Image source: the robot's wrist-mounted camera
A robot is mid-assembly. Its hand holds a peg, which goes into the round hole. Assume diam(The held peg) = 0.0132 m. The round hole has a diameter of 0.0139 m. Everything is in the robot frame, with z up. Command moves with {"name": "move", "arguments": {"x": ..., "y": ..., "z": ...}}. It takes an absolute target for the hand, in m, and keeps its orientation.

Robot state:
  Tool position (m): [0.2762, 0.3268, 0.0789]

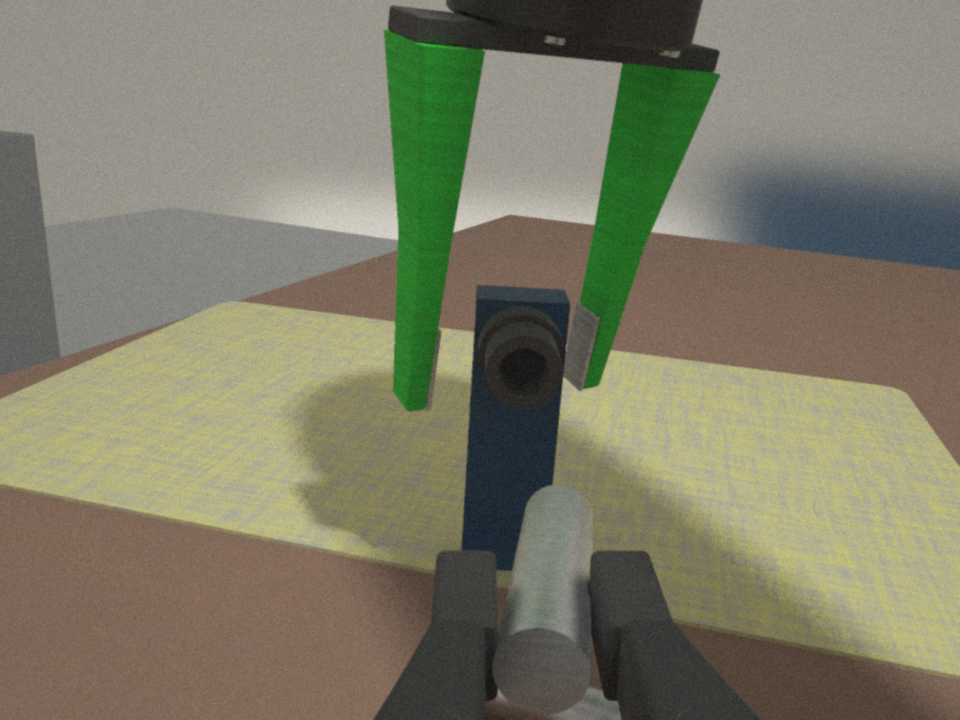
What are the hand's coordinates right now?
[0.2762, 0.3268, 0.0789]

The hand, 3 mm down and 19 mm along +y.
{"name": "move", "arguments": {"x": 0.2762, "y": 0.3458, "z": 0.0759}}
